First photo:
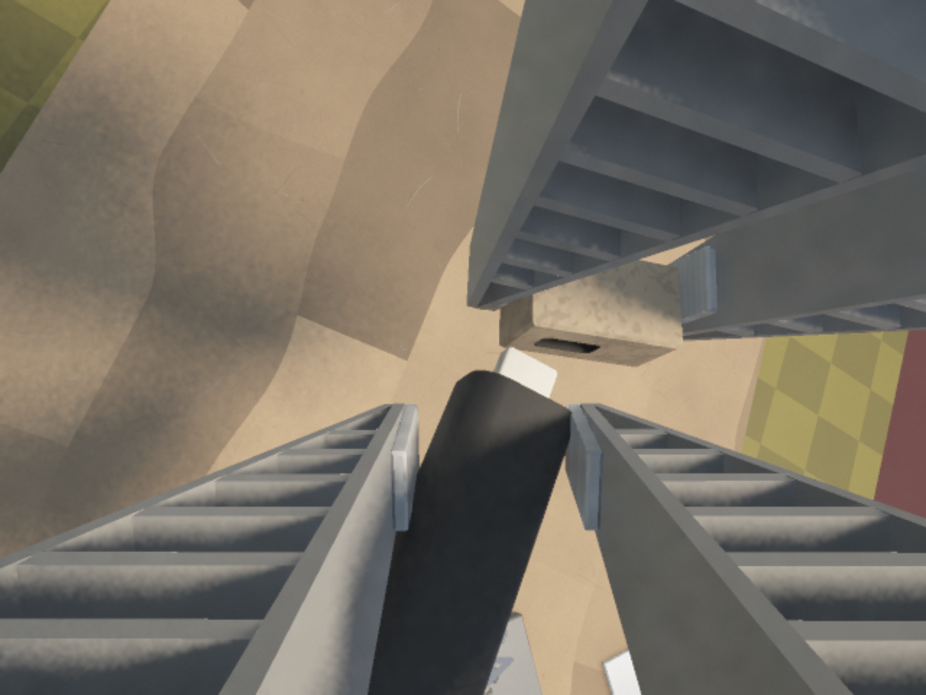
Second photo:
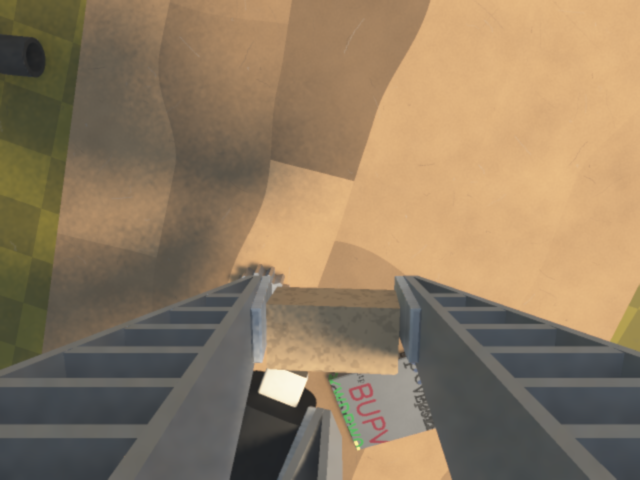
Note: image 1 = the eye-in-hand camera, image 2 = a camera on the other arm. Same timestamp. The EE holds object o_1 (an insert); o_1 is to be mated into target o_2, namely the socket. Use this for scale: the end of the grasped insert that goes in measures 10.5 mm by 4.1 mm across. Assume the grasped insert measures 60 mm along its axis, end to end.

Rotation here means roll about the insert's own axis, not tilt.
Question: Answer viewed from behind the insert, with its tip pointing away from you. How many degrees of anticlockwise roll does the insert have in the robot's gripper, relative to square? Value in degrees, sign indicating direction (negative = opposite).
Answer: -22
